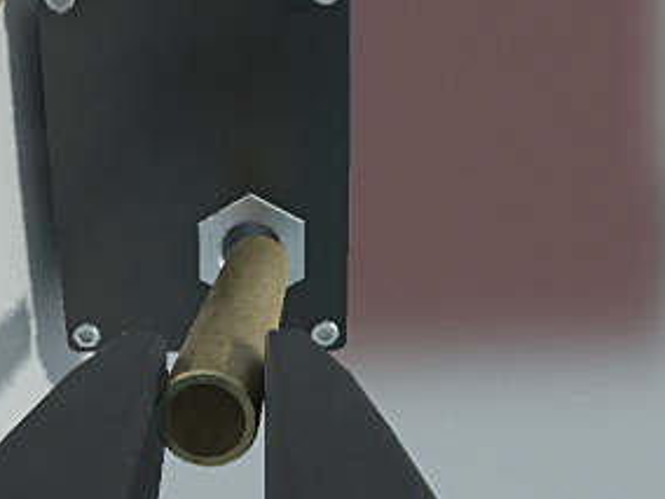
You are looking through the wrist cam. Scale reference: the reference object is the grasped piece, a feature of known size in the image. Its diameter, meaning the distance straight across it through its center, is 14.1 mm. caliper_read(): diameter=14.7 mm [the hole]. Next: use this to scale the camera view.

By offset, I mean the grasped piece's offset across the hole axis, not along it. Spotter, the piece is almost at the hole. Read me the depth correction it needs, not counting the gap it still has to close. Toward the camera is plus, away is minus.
-3 mm
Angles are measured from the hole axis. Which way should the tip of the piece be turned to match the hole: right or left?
Left
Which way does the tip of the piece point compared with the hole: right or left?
Right
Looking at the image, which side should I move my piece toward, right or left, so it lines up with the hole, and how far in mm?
Left, 1 mm
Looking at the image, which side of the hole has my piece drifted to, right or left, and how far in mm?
Right, 1 mm
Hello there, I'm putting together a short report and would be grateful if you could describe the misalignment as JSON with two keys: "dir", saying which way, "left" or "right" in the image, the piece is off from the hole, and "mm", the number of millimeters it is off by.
{"dir": "right", "mm": 1}
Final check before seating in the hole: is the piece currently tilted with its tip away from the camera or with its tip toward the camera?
It is tilted with its tip 9° away from the camera.
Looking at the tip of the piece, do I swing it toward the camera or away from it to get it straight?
Toward
